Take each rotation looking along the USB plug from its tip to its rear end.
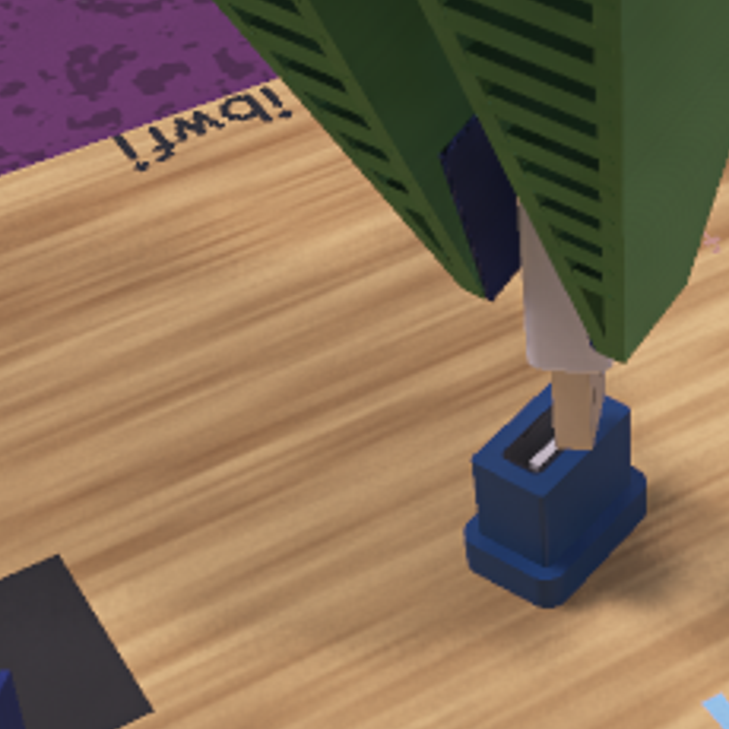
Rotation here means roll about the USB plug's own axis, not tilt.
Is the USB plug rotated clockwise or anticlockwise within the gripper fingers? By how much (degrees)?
Clockwise, 28°
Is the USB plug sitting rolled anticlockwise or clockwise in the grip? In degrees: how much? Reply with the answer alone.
Clockwise, 28°
